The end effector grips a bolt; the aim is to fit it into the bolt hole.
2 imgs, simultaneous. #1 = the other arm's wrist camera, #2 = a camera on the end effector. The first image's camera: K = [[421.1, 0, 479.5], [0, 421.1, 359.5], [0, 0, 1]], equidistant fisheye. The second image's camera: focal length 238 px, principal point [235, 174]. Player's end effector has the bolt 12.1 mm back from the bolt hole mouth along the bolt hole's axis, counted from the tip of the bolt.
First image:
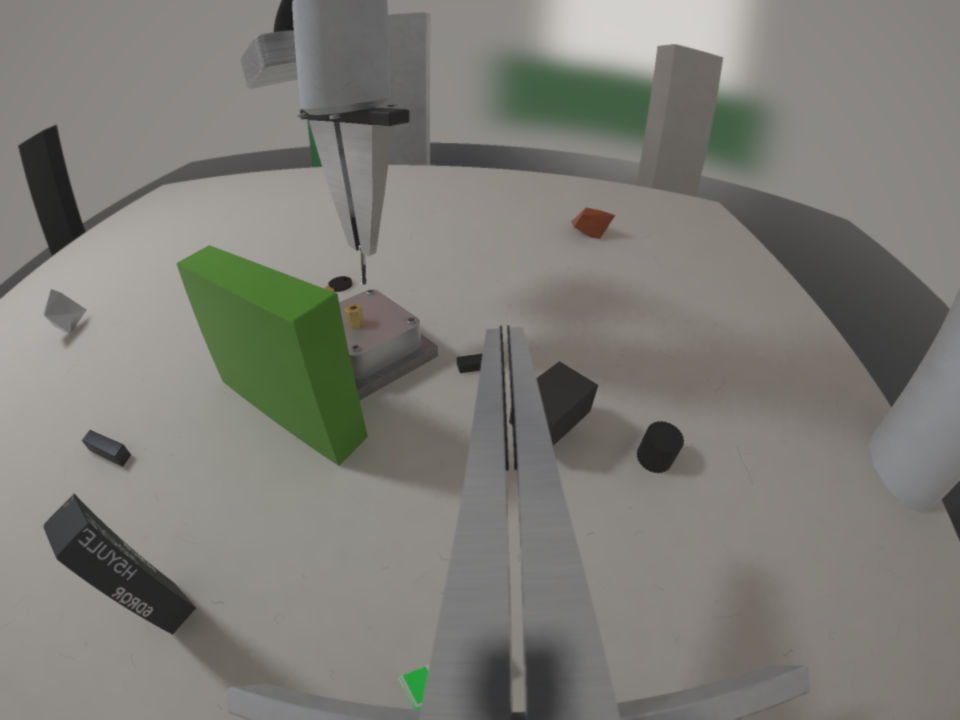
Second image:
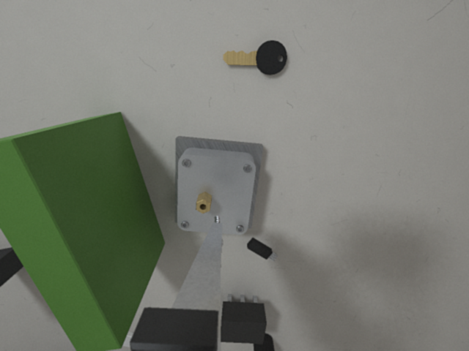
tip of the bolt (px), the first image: [364, 284]
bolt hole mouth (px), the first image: [353, 307]
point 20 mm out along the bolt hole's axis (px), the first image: [348, 278]
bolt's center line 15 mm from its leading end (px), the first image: [363, 260]
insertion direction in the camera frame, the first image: [-0.03, 0.76, 0.64]
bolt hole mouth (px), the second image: [203, 206]
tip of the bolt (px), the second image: [216, 217]
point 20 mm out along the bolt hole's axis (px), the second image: [198, 224]
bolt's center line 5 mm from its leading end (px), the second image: [217, 222]
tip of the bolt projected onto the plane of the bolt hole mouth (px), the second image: [217, 207]
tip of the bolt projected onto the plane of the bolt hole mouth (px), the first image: [366, 301]
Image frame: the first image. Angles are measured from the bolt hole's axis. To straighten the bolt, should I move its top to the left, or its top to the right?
Top to the left
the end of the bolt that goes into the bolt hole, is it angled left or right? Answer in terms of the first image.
left
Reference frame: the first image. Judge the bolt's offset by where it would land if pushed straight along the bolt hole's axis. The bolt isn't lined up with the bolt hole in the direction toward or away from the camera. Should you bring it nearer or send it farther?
Nearer
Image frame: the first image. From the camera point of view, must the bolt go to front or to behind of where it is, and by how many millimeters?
To front, 4 mm
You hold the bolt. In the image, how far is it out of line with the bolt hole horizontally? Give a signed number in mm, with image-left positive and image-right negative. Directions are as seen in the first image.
-8 mm
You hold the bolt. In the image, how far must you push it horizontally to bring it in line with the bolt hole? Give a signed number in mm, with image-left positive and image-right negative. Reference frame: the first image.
+8 mm
